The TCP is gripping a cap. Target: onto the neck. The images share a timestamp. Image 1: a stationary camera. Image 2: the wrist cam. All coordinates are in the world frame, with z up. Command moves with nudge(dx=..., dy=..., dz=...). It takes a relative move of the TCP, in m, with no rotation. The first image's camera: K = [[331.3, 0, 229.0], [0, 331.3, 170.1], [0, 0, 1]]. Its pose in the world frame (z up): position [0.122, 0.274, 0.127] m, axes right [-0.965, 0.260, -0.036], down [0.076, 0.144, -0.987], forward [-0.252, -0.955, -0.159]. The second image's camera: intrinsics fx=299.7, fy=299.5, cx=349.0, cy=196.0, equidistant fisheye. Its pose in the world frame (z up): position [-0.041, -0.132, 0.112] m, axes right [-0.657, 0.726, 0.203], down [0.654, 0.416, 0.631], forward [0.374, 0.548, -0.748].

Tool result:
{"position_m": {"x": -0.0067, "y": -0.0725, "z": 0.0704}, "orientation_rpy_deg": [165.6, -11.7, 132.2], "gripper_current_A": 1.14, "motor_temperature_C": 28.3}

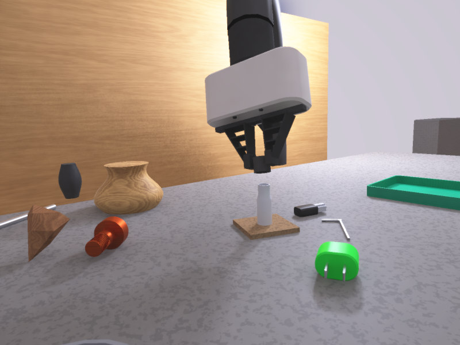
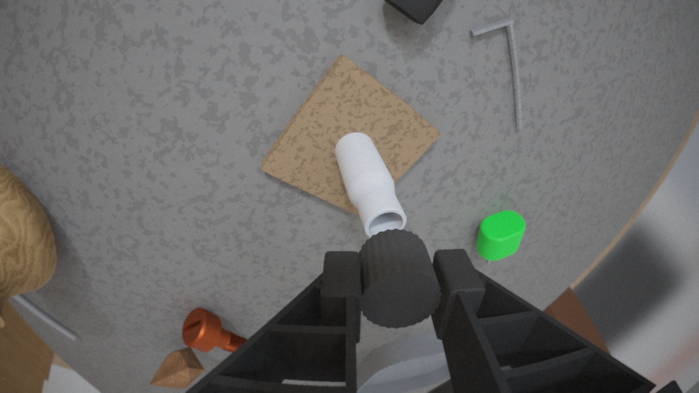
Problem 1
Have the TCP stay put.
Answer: nudge(dx=0.0000, dy=0.0000, dz=0.0000)
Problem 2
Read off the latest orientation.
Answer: [165.6, -11.7, 132.2]
